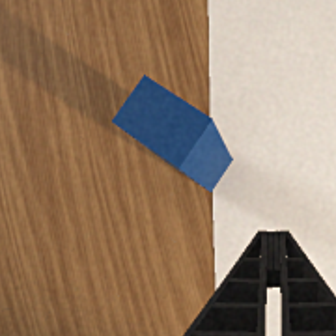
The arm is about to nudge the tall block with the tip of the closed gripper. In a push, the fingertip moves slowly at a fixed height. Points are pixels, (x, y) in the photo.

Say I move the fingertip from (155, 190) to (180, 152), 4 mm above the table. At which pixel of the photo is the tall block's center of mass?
(183, 144)

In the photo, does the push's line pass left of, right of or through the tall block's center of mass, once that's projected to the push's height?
Left of it

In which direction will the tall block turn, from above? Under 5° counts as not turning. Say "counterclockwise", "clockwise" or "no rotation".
clockwise
